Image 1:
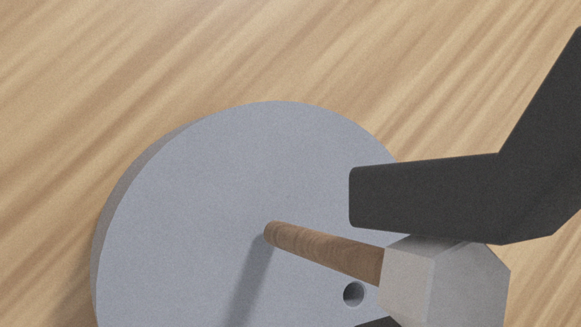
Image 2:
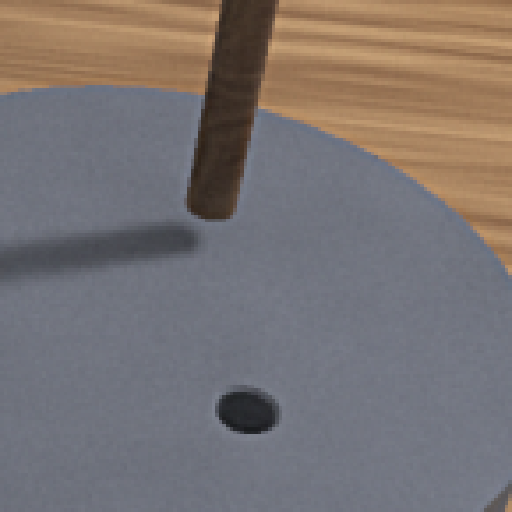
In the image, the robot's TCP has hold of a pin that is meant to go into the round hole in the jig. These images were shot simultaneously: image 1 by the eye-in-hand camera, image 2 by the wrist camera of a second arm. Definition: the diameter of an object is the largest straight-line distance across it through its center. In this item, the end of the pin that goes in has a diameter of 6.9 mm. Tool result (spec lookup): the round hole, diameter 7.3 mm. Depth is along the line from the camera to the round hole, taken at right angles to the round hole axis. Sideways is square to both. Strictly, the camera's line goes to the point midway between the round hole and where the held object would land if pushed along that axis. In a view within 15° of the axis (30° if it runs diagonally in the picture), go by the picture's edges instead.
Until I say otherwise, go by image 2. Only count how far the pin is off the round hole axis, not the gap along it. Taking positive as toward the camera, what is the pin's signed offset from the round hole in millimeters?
-32.7 mm
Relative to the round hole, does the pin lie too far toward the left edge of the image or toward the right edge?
It lies too far toward the left edge.
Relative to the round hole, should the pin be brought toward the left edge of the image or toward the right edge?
It should be brought toward the right edge.
